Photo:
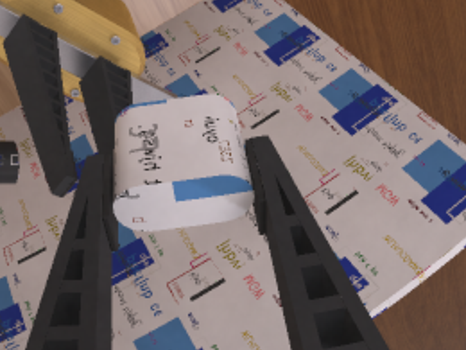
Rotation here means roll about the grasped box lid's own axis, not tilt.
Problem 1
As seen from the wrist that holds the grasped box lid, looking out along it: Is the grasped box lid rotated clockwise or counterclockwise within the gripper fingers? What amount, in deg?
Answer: counterclockwise, 2°

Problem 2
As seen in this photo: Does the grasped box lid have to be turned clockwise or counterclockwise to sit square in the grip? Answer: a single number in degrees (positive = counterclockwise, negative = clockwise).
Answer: -2
